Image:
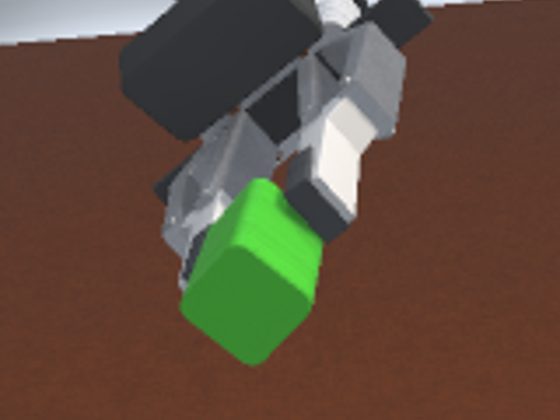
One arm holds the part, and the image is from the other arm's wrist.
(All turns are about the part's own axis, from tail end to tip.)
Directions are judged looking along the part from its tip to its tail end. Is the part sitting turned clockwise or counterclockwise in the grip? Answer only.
Counterclockwise
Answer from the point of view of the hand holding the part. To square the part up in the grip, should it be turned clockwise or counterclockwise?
Counterclockwise
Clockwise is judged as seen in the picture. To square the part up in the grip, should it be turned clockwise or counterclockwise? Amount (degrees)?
10° clockwise
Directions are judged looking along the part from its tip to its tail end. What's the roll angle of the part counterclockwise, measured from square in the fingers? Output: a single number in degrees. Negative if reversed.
10
